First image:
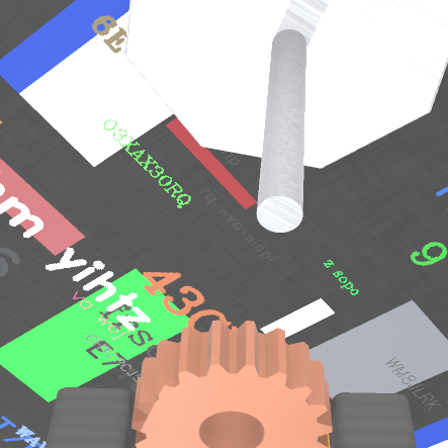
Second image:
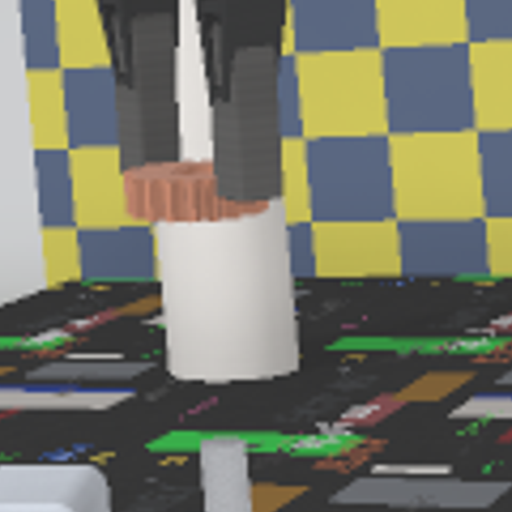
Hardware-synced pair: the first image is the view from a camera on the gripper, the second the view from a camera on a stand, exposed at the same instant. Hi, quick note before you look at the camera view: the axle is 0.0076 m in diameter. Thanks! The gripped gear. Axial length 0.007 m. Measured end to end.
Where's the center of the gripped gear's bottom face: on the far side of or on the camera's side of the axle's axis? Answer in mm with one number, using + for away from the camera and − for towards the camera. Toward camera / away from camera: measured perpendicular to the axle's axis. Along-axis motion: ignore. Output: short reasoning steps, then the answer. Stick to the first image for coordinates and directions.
The first image: leading end at [232, 388], axle at [279, 214]
The second image: leading end at [197, 210], axle at [222, 442]
Let g be the gap along the axis, d the offset away from the first image's camera, and s the offset to the right in the first image
s ≈ -4.8 mm
In the first image it looks 22.4 mm out along the axis: 0.61 g + 0.79 d + 0.02 s = 22.4
In the second image it looks 39.6 mm out along the axis: 0.98 g - 0.09 d - 0.18 s = 39.6
Solving: g = 39.4 mm, d = -1.9 mm
Answer: -1.9
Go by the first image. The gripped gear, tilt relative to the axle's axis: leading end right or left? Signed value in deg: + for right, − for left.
-4
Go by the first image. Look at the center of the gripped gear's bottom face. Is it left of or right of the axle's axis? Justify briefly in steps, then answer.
Leading end at [232, 388], axle at [279, 214]
Gap along the axis ≈ 39.3 mm
Pushed straight on, it lands at [251, 202]
Its miss has a component of 29.3 px left
Scale that way ≈ 6.12 px/mm
Offset = 29.3 / 6.12 = 4.8 mm
Answer: left
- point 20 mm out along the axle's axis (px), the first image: [274, 298]
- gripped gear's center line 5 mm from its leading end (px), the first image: [232, 419]
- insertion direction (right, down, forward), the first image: [0.08, -0.59, 0.80]
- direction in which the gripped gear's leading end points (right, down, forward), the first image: [0.01, -0.59, 0.81]
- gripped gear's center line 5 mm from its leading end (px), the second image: [195, 182]
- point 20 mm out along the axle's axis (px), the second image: [210, 326]
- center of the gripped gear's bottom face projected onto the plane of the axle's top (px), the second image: [218, 436]
